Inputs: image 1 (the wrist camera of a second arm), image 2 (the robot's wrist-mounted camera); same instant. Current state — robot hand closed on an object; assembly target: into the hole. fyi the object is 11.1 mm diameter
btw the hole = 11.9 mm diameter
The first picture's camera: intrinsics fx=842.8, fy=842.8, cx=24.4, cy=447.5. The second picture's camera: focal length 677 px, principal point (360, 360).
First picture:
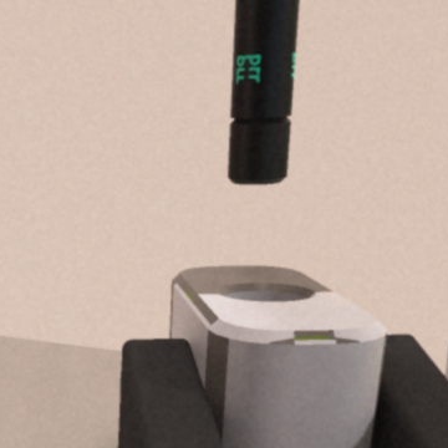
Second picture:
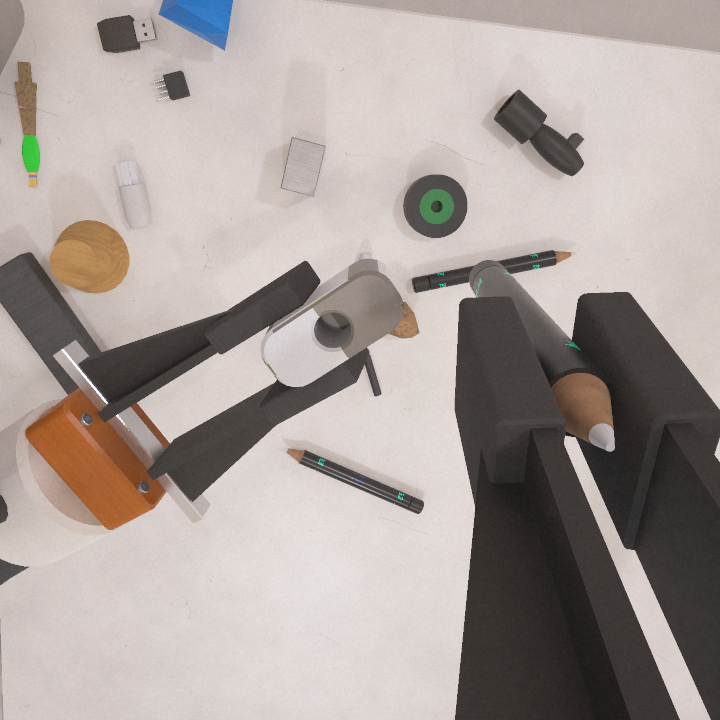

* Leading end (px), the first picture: (256, 182)
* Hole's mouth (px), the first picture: (265, 291)
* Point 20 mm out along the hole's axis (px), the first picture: (277, 144)
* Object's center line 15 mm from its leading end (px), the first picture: (261, 98)
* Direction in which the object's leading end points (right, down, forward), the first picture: [0.05, 0.92, 0.40]
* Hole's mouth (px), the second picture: (332, 331)
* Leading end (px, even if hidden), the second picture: (487, 278)
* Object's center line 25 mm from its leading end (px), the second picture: (500, 296)
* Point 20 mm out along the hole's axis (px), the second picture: (329, 349)
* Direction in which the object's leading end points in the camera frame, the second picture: [0.05, -0.30, 0.95]
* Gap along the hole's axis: 12 mm
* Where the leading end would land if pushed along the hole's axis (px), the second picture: (481, 271)
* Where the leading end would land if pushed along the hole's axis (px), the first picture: (252, 242)
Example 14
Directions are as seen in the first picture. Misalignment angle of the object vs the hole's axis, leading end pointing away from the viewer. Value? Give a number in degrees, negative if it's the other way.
2
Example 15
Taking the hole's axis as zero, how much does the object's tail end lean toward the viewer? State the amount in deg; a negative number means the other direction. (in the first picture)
2
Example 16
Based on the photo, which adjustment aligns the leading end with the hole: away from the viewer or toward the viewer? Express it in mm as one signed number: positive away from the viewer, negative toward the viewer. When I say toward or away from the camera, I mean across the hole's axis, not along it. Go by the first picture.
-50
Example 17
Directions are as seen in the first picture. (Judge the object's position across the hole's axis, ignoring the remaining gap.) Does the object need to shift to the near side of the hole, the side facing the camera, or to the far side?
near
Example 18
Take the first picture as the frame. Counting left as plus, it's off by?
3 mm
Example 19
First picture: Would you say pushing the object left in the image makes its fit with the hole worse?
Yes
